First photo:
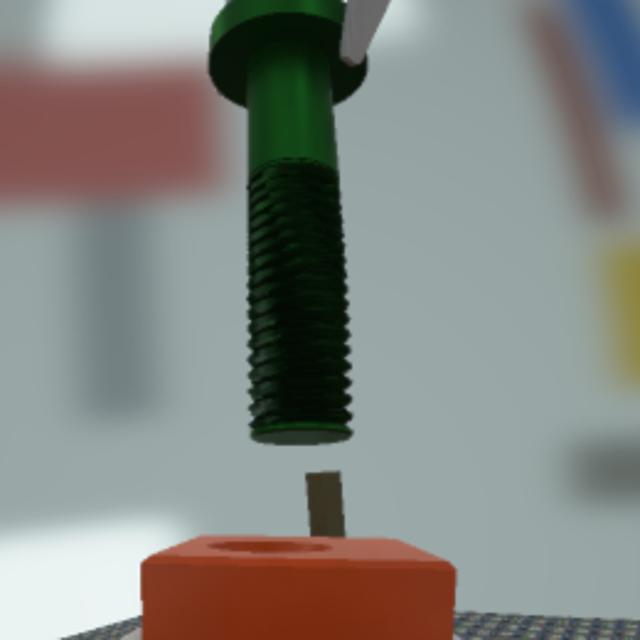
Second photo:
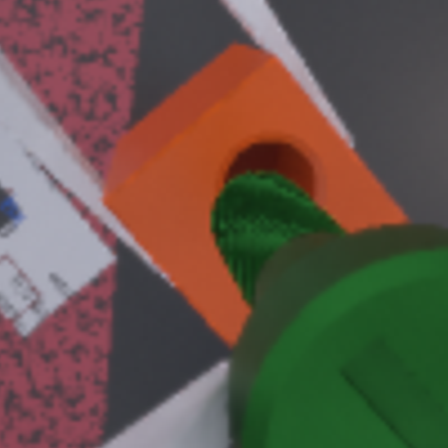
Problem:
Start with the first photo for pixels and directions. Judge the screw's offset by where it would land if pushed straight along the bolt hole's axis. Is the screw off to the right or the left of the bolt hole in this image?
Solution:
The right
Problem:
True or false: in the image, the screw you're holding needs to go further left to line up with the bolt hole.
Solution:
True
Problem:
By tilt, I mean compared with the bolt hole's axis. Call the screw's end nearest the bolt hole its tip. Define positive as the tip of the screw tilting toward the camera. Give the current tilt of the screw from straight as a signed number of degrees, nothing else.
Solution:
3
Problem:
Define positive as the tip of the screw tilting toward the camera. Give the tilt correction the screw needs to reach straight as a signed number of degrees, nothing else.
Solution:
-3
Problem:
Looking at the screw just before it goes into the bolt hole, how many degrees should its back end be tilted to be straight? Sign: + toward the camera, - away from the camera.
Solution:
+3°
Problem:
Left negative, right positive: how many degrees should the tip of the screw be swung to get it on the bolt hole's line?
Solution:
-2°
